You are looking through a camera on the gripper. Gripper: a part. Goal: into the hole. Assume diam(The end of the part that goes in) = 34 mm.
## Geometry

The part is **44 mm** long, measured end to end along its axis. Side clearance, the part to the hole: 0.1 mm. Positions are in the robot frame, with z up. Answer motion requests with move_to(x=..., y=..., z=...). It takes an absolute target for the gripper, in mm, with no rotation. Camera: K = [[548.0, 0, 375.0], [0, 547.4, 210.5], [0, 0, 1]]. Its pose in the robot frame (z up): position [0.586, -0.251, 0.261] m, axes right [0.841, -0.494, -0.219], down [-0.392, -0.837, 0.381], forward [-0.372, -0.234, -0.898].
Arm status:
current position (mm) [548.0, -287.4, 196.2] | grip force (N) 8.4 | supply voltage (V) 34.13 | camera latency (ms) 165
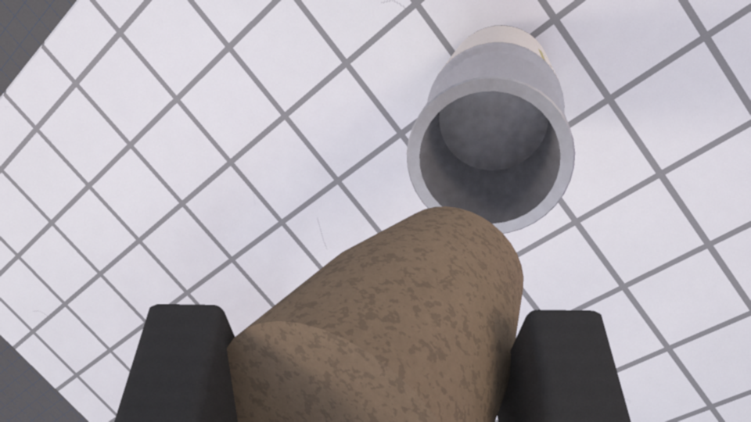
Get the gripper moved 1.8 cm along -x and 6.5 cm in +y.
move_to(x=530.0, y=-222.4, z=196.2)

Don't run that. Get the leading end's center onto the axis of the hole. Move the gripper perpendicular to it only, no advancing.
move_to(x=556.3, y=-281.3, z=196.2)
